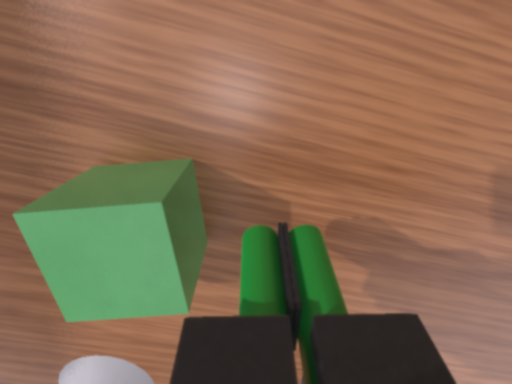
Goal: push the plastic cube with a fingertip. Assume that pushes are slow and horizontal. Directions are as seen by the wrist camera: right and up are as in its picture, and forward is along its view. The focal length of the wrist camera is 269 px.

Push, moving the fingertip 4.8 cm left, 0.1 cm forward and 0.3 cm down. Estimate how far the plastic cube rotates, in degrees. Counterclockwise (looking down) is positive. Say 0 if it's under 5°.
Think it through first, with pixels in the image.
The push goes from [281, 243] to [152, 250].
In the image, it goes mostly left.
The center of mass is at [135, 231]. Projected to the push's height, it's at [118, 255].
The push's line passes through the center of mass.
Pushing left, through the center of mass, slides it with almost no turn.
Answer: 0

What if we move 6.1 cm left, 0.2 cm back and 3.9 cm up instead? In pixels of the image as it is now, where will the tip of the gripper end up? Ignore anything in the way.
[112, 136]

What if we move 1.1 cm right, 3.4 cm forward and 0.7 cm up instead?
[296, 215]
